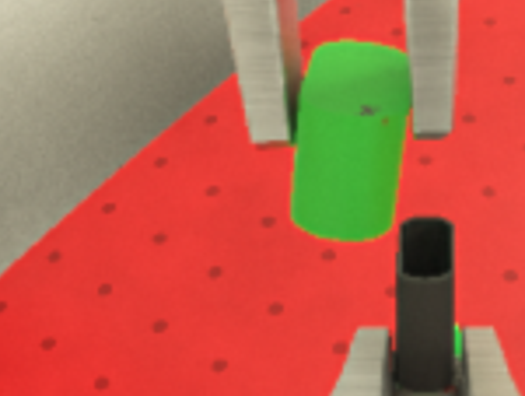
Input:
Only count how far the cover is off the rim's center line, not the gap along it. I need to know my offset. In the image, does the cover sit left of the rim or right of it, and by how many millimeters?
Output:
Left of it, 11.7 mm

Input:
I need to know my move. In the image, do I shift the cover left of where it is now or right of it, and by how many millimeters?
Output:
Right of it, 11.7 mm

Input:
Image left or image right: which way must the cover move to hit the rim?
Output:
Image right

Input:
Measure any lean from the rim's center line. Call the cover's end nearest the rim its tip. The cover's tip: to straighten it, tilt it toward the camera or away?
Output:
Toward, by 3.9°.

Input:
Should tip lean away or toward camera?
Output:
toward

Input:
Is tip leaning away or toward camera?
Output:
away

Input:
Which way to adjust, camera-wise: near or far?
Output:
Far.

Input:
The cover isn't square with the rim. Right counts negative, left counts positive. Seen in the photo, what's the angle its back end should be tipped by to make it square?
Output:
7.9°

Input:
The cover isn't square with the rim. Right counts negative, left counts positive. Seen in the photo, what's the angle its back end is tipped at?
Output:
-7.9°

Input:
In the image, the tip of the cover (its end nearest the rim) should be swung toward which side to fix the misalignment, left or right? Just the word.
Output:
right
